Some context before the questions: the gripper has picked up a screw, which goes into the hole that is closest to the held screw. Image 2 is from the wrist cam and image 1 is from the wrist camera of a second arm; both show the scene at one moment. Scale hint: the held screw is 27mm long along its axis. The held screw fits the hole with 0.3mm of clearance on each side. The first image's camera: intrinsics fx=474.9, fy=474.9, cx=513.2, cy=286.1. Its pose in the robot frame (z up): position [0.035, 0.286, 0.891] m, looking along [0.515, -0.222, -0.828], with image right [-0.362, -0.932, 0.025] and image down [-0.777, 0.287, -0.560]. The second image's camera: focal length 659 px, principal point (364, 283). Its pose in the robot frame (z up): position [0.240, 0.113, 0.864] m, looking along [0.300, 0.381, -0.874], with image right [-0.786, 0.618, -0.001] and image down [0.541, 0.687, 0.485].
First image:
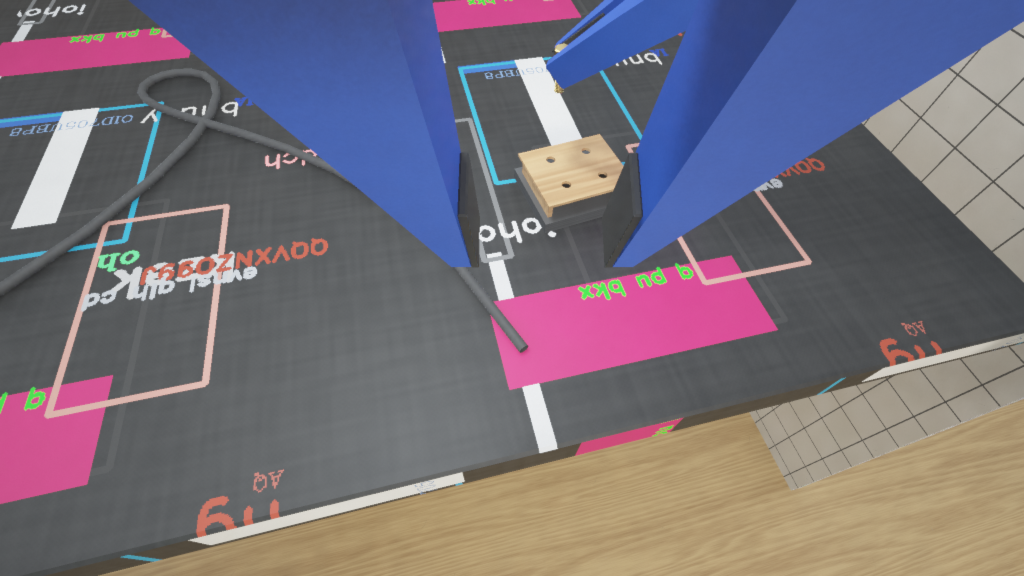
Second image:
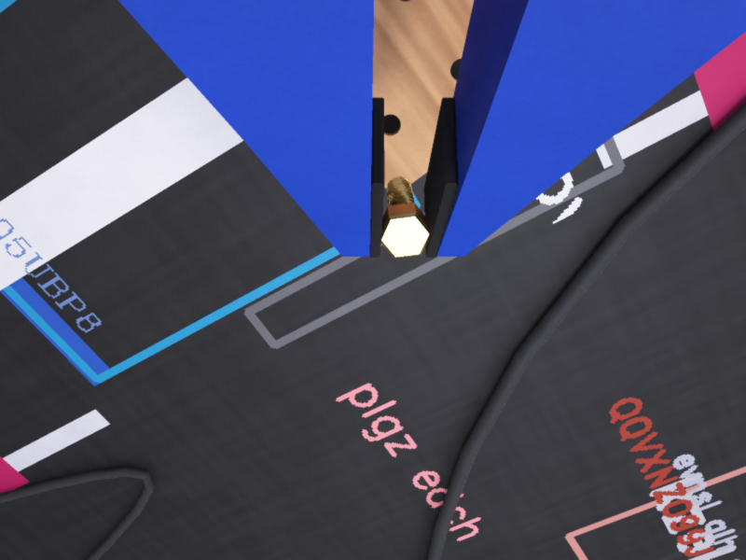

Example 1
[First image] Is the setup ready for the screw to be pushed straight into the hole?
Yes. It's lined up and straight, so slide it straight in.
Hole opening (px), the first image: (550, 159)
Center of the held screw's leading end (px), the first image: (558, 91)
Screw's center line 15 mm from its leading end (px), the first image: (561, 67)
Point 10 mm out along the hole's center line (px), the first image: (552, 148)
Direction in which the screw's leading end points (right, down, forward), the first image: [-0.03, 0.56, 0.83]
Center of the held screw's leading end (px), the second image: (399, 188)
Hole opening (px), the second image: (390, 125)
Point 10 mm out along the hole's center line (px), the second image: (391, 134)
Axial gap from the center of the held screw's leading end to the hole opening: 53.9 mm
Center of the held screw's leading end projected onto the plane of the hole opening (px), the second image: (391, 124)
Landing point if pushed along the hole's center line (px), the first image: (550, 160)
